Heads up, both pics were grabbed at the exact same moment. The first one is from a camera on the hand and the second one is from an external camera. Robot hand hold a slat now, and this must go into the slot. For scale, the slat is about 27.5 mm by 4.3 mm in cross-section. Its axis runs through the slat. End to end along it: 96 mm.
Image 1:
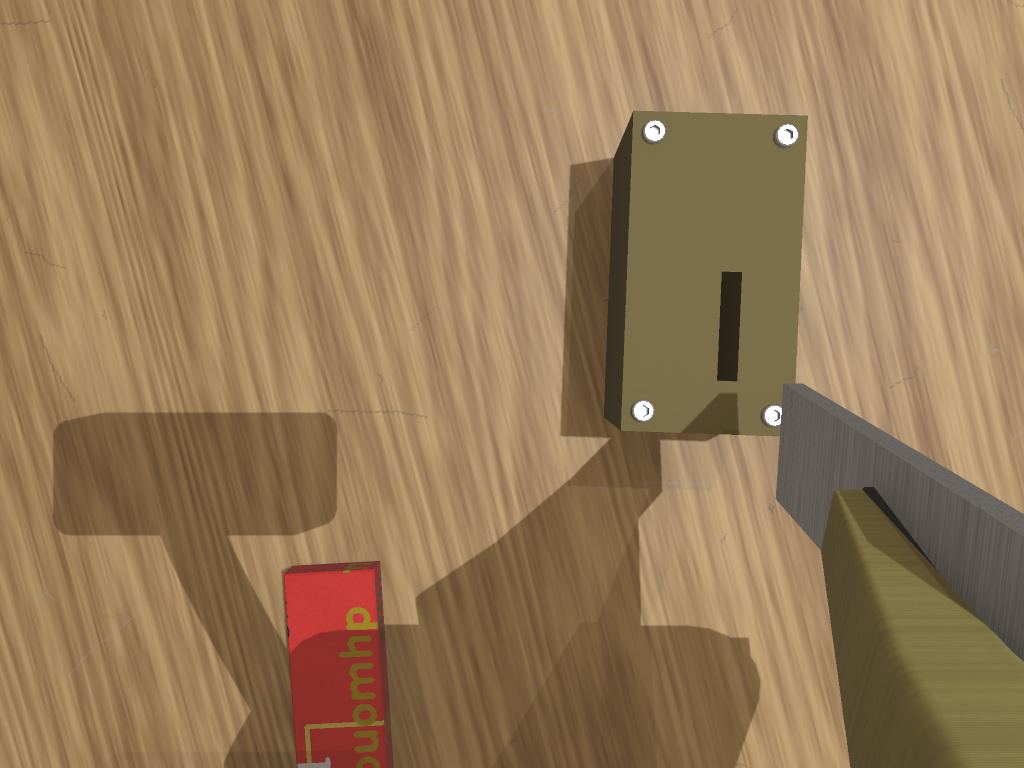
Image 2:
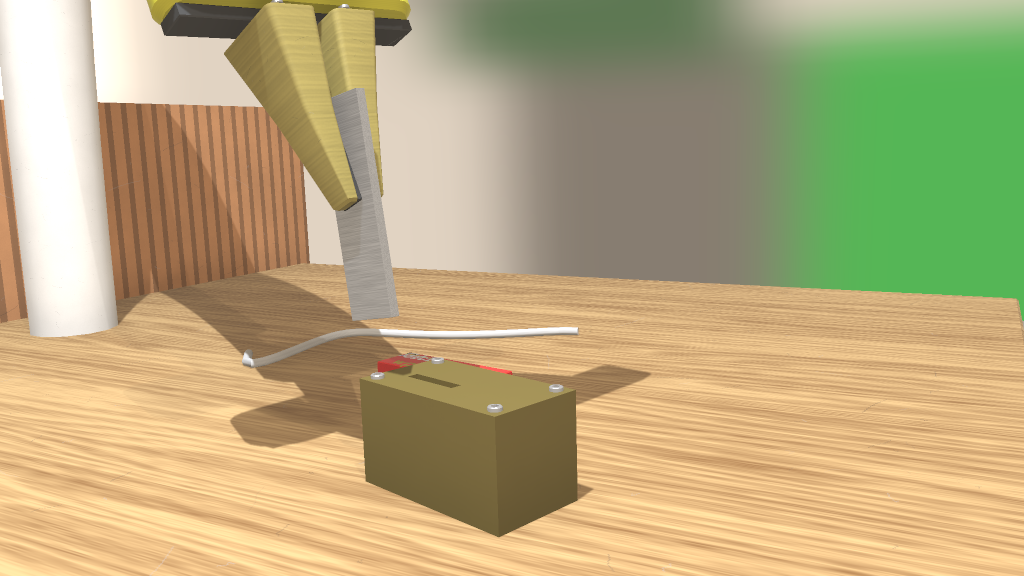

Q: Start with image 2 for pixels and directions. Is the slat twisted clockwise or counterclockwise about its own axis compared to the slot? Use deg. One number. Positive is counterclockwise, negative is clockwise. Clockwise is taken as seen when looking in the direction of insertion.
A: 2
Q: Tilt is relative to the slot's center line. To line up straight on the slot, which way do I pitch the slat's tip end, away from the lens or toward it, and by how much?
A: Away from the lens, 8°
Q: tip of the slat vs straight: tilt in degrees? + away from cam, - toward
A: -8°
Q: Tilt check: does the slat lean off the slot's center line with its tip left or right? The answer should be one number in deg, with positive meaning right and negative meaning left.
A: 6
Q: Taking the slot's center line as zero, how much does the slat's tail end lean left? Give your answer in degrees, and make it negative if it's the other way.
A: 6
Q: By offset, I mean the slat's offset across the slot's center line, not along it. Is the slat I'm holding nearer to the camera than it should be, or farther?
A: It's farther than it should be.
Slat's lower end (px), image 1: [788, 441]
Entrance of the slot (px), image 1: [729, 326]
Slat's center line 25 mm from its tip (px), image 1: [828, 476]
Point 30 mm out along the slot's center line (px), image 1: [764, 320]
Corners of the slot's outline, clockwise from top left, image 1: [721, 271], [742, 272], [737, 381], [716, 380]
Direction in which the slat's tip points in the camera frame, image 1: [0.03, -0.20, 0.98]
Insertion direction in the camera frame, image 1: [0.02, -0.03, 1.00]
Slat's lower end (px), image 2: [375, 318]
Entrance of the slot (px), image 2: [433, 380]
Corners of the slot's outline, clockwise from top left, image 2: [407, 376], [417, 373], [461, 385], [451, 388]
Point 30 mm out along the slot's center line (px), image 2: [430, 310]
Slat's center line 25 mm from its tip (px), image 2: [366, 261]
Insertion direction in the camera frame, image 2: [0.03, 0.99, 0.16]
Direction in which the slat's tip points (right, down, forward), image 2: [0.15, 0.99, 0.04]
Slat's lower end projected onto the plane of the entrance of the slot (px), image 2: [378, 374]
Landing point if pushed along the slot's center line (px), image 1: [757, 431]
